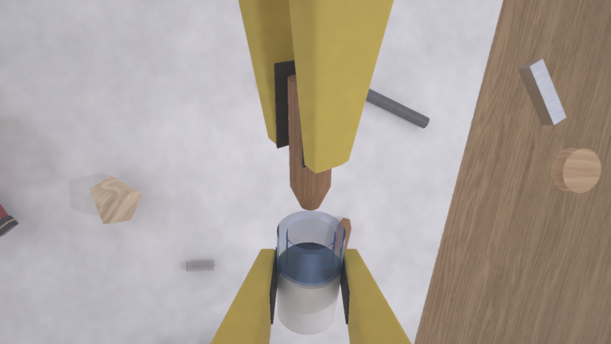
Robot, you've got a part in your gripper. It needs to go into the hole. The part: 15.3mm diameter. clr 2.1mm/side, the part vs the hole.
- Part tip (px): [310, 205]
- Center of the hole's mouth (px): [311, 230]
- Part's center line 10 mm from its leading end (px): [310, 182]
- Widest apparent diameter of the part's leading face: 19 px
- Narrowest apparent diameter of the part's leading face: 10 px
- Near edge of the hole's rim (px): [310, 247]
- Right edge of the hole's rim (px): [336, 232]
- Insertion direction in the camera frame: [-0.04, 0.87, 0.50]
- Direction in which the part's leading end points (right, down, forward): [0.00, 0.88, 0.47]
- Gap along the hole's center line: 10.7 mm
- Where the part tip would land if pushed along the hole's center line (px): [309, 227]
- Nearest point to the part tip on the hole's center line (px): [312, 208]
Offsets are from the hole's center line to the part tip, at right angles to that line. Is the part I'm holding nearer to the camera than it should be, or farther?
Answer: It's farther than it should be.
